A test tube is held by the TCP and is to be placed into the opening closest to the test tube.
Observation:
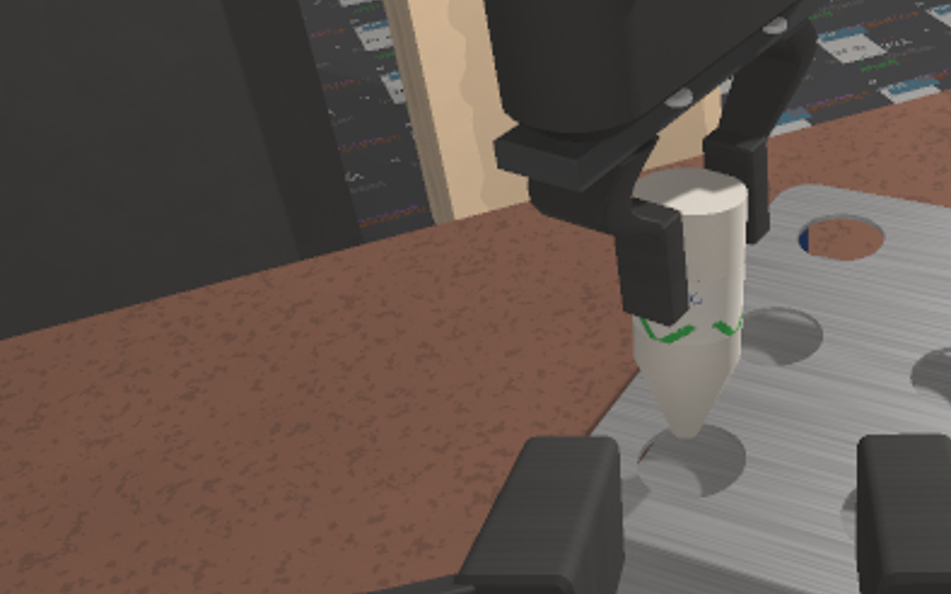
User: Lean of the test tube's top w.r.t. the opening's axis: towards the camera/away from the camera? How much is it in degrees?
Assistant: Away, 6.2 degrees

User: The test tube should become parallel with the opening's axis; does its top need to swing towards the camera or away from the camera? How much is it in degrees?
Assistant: Towards, 6.2 degrees

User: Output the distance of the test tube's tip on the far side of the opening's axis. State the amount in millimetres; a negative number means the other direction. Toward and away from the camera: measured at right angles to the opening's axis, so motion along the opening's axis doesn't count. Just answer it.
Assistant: 1.9

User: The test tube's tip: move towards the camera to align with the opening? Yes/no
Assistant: Yes

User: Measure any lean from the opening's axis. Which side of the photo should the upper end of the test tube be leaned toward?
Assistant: The left.

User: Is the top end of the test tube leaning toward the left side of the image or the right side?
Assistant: Right side

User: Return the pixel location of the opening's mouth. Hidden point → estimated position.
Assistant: (691, 459)

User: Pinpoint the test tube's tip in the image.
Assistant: (685, 431)

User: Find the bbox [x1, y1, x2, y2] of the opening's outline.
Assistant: [636, 423, 746, 499]

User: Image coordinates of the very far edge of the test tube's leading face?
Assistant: (684, 423)

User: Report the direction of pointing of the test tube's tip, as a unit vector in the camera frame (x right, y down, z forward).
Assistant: [-0.05, 0.87, 0.48]

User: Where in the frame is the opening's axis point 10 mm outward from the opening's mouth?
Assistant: (688, 427)

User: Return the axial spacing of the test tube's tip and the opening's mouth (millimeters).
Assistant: 7.3 mm

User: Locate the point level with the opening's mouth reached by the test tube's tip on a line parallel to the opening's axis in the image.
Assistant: (687, 454)

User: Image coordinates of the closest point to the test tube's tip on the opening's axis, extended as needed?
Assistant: (689, 436)

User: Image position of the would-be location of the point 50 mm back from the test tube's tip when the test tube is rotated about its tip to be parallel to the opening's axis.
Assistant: (666, 246)
